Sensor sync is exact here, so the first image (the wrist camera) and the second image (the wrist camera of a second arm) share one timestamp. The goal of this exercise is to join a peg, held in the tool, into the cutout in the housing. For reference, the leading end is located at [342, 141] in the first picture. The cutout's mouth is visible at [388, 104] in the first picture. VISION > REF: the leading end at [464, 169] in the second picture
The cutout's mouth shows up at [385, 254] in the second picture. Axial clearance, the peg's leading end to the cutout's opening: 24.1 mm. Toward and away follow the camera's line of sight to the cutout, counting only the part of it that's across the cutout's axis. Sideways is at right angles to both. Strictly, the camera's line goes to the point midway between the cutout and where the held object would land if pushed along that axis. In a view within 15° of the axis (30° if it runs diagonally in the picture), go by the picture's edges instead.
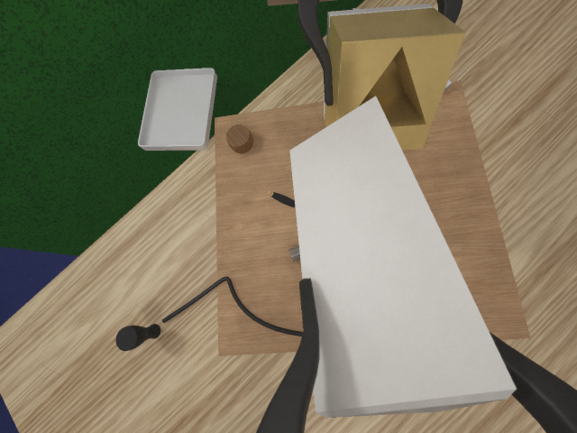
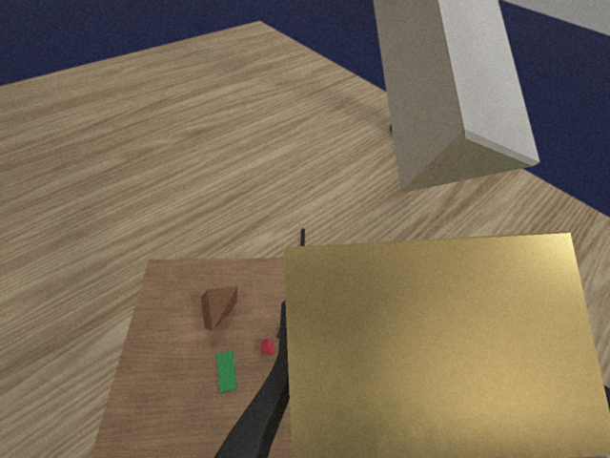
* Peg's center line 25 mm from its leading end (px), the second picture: [450, 95]
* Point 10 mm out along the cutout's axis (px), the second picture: [381, 219]
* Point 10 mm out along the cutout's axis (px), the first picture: [394, 115]
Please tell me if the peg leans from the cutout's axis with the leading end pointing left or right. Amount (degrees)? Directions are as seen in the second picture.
1.5 degrees right
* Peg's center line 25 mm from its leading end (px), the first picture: [353, 181]
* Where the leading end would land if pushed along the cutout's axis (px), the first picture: [334, 113]
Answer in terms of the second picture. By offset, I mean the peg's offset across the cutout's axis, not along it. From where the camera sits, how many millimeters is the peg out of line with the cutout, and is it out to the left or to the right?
23.8 mm, to the right
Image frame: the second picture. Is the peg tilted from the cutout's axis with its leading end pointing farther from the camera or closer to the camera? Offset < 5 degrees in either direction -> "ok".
ok
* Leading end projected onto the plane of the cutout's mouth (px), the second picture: [478, 249]
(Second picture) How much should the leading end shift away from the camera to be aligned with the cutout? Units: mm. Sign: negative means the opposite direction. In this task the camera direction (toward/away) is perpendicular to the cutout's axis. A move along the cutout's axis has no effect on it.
-12.5
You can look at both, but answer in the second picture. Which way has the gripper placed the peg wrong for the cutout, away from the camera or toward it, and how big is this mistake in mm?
Away from the camera, 12.5 mm.
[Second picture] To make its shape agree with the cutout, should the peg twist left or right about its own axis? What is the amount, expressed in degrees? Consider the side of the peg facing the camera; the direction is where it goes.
26.5 degrees right
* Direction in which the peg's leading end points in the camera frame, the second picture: [0.07, 0.97, -0.22]
